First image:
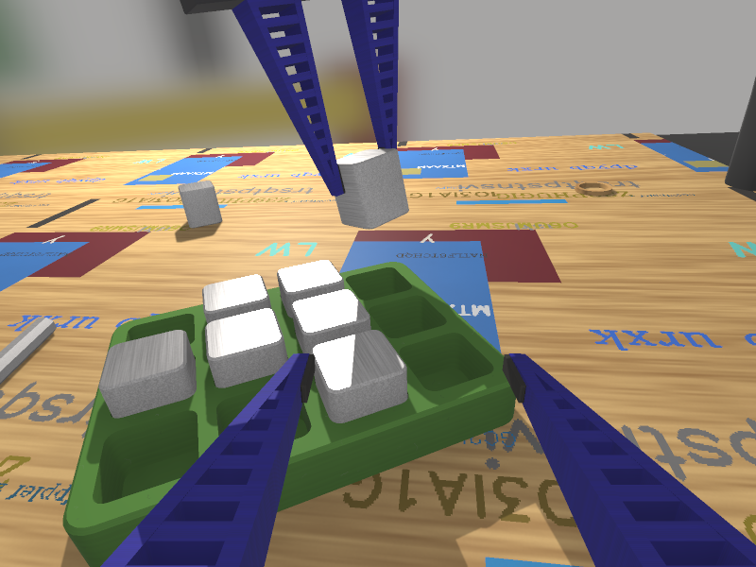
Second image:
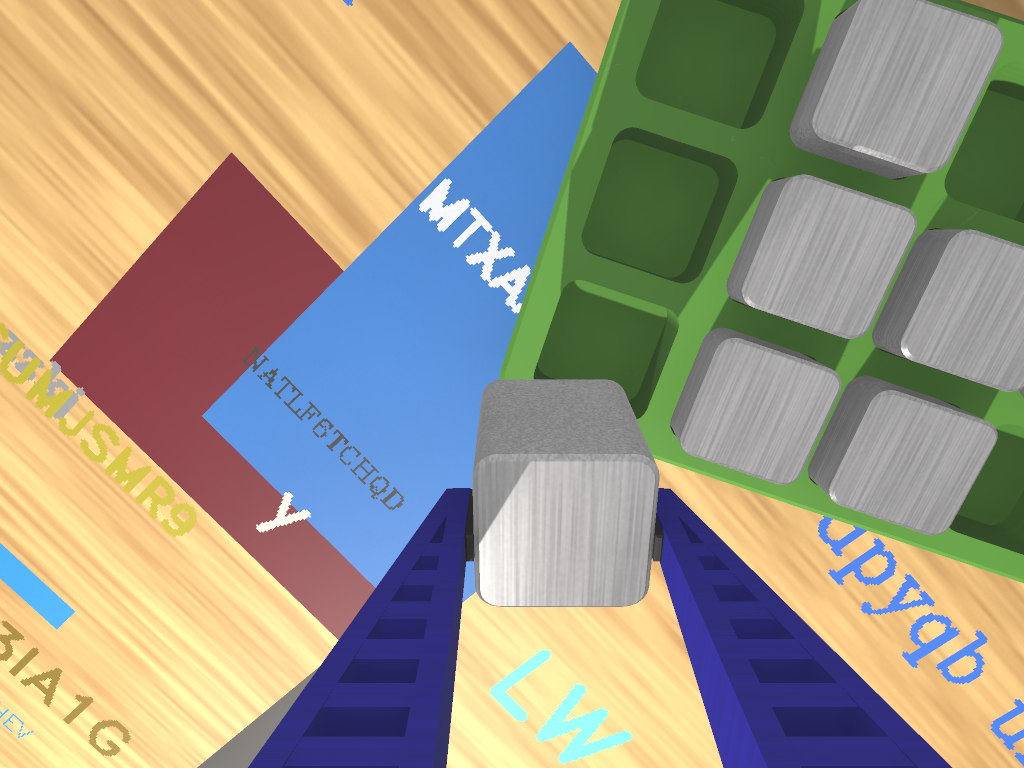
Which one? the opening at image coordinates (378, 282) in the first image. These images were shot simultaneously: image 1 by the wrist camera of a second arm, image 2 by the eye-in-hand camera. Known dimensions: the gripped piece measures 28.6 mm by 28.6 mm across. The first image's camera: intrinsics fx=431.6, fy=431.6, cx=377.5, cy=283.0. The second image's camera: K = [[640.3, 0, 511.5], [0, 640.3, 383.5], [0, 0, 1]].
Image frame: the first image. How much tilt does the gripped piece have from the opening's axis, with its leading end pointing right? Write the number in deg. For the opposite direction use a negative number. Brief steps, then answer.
Leading end at x=375, y=218
30 mm back along its center line: x=362, y=161
If it were straight, that would be at x=371, y=161
The difference has a component of 9.3 px left
At about 1.99 px/mm, that's 9.3 / 1.99 = 4.7 mm
Its rear end leans asin(4.7 / 30) = 9° that way, so its leading end points right
=> 9
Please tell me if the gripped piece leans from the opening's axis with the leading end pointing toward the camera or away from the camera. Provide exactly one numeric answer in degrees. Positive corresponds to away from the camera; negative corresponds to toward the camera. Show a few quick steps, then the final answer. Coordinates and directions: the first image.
If it were straight, the gripped piece would be seen about 70° from end-on
It's seen about 74° from end-on
Its rear end leans 74 - 70 = 4° away from the camera, so its leading end points toward the camera
=> -4
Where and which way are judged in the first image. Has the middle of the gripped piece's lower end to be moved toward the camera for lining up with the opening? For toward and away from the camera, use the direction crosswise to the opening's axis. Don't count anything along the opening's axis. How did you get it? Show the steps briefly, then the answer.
Leading end at x=375, y=218, opening at x=378, y=282
Gap along the axis ≈ 29.6 mm
Pushed straight in, it lands at x=378, y=267
Its miss has a component of 15.1 px away from the camera
Scale that way ≈ 0.84 px/mm
Offset = 15.1 / 0.84 = 18.0 mm
=> Yes
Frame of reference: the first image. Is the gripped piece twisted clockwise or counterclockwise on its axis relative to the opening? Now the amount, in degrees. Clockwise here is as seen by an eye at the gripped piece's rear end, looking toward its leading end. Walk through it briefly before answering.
Across its leading end, its midline runs from x=355, y=226 to x=394, y=209
Matched to the opening, that would run from x=352, y=225 to x=397, y=210
So it's rolled about 18° counterclockwise
=> 18° counterclockwise
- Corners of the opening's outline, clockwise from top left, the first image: x=343, y=277, x=392, y=266, x=415, y=288, x=361, y=301
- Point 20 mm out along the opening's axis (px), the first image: x=375, y=248
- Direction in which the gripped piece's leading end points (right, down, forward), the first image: [0.21, 0.88, 0.42]
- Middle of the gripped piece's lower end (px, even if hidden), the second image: x=552, y=443
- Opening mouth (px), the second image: x=604, y=351
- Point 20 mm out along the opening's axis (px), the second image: x=609, y=369
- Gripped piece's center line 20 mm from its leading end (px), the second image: x=558, y=494
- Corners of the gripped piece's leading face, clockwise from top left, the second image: x=485, y=382, x=621, y=382, x=613, y=499, x=487, y=499
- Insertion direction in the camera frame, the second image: [0.09, -0.23, 0.97]
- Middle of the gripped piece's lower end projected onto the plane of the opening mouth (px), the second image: x=555, y=405
